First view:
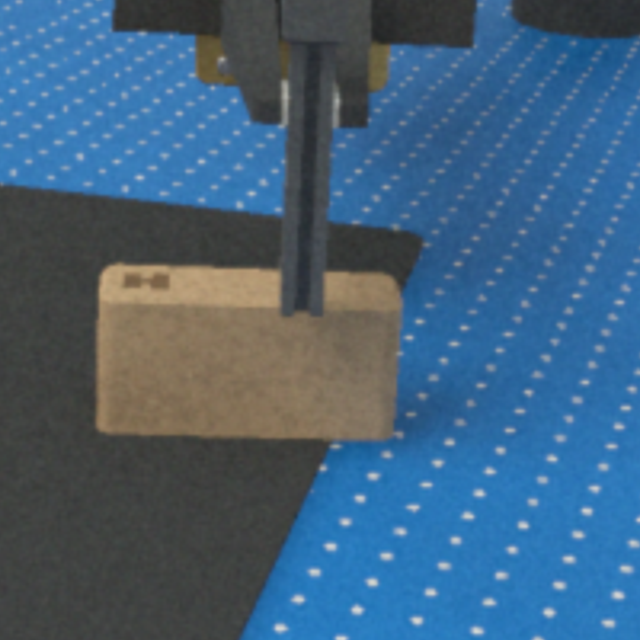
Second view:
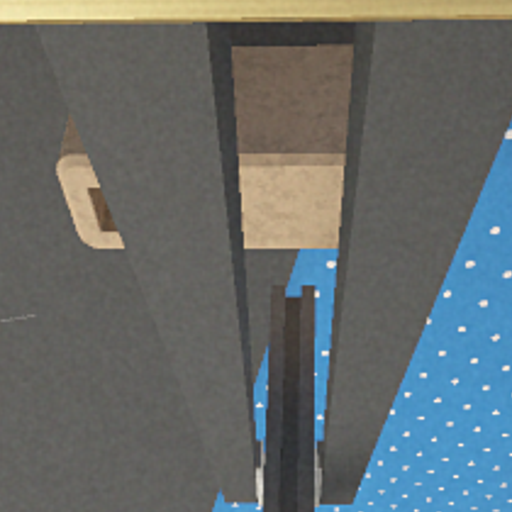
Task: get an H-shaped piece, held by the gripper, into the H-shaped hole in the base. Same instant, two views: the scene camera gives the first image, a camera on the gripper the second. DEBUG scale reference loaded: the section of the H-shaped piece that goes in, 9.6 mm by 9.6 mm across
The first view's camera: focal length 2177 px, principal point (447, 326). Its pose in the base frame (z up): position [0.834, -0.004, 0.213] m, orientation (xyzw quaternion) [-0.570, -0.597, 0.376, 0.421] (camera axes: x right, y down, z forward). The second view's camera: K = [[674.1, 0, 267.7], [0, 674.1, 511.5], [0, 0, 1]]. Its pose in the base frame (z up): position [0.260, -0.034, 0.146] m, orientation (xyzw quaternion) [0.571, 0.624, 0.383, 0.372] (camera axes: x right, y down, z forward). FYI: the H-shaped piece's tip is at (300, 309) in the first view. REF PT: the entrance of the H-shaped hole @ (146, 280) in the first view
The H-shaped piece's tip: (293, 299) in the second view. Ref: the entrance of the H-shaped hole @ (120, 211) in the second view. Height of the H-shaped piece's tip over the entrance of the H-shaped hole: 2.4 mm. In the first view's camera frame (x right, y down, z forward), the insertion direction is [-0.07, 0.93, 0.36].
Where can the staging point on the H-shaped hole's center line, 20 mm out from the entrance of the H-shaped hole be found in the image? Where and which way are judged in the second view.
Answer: (107, 287)

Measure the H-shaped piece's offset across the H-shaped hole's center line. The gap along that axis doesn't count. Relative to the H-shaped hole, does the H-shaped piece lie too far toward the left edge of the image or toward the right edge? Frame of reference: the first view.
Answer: It lies too far toward the right edge.

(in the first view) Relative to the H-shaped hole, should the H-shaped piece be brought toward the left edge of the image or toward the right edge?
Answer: It should be brought toward the left edge.

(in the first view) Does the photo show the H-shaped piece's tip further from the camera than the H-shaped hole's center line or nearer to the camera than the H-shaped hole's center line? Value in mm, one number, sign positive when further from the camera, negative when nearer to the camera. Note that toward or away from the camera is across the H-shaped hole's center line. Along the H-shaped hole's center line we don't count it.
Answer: -21.3

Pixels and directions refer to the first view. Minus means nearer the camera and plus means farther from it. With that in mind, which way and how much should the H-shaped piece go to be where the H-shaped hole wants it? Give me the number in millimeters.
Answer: +21.3 mm

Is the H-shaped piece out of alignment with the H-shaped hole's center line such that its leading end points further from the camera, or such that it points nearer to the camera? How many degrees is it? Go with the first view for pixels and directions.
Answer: Nearer, 1 degree

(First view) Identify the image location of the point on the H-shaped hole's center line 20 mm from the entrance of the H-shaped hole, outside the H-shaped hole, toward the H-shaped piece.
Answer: (149, 198)

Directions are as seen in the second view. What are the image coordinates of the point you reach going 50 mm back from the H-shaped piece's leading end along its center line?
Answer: (288, 494)

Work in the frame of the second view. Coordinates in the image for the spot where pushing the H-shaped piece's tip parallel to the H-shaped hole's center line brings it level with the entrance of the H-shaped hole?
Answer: (293, 291)

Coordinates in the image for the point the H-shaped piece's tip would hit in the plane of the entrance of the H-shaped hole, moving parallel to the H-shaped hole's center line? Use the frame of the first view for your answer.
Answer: (300, 319)

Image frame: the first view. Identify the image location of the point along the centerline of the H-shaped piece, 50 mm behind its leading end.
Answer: (310, 93)

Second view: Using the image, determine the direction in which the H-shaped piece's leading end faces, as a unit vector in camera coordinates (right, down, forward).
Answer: [0.03, -0.90, 0.44]

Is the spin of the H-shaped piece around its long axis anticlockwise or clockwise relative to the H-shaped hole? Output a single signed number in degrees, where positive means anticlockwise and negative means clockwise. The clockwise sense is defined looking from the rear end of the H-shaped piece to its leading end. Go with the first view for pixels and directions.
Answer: 0
